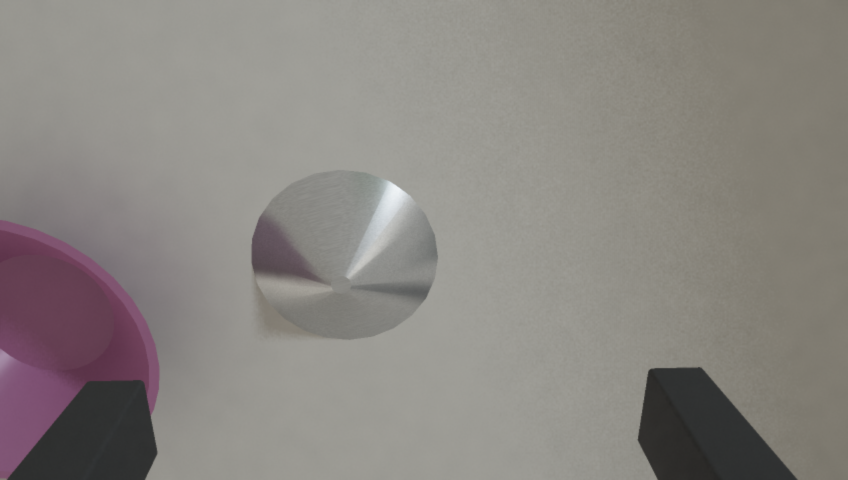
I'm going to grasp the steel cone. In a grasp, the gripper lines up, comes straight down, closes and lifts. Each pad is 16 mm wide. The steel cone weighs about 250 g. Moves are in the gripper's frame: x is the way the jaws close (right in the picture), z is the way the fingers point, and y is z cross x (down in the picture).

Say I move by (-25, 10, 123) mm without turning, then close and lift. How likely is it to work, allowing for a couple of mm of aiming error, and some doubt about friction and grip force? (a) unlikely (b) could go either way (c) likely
a

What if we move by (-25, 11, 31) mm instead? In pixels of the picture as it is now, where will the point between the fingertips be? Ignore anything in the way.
(288, 369)

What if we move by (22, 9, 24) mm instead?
(498, 375)

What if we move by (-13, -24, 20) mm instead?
(327, 246)

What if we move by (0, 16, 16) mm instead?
(400, 428)
